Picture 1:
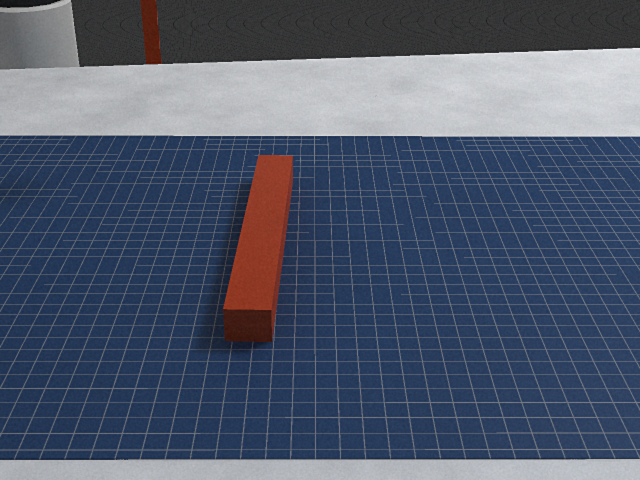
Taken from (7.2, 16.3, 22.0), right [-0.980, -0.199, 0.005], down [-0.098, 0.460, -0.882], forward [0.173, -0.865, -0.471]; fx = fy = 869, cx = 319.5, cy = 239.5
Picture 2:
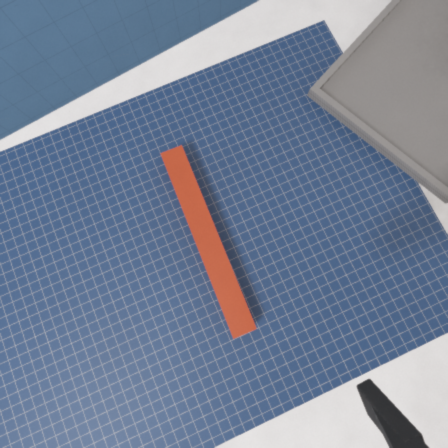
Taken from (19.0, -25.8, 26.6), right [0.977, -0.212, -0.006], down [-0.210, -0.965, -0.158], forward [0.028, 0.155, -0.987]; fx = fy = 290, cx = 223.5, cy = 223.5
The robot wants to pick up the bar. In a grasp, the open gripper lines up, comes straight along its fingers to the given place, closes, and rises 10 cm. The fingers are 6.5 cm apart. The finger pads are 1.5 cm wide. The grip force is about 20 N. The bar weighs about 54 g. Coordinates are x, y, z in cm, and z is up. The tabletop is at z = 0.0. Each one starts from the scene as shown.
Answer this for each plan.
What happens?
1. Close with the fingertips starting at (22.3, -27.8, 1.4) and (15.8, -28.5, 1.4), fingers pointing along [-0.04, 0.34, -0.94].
It's held firmly, and lifts cleanly.
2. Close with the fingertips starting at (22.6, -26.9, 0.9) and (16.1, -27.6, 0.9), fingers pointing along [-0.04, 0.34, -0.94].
It's held firmly, and lifts cleanly.
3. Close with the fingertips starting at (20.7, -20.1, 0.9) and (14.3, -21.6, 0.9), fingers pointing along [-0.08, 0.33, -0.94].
It's held firmly, and lifts cleanly.
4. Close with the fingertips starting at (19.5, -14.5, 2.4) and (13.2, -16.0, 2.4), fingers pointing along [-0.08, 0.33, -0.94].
The fingers miss it, and close on air.
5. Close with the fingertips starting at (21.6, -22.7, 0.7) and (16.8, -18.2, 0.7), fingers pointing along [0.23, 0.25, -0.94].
A finger hits the bar on the way in.
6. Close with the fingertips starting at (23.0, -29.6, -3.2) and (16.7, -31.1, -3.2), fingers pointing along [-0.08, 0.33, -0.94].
A finger hits the table on the way in.
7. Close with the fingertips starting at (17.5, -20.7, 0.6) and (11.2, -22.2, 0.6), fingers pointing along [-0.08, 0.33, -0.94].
A finger hits the bar on the way in.
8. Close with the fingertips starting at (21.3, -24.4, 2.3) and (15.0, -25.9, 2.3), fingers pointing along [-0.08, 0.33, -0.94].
The fingers miss it, and close on air.
